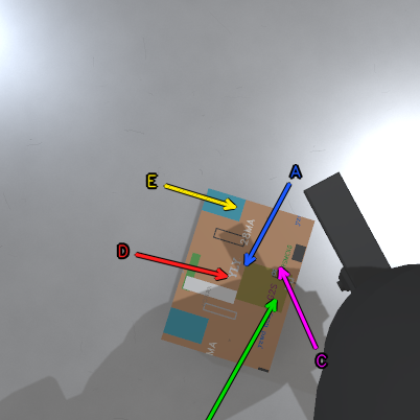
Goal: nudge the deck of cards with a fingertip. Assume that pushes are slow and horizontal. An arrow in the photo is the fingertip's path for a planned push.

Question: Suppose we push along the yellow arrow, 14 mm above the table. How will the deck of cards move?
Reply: It slides, and turns clockwise by about 25° (seen from above).

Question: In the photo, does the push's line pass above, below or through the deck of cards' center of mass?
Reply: Above it

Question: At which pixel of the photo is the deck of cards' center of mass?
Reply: (240, 277)
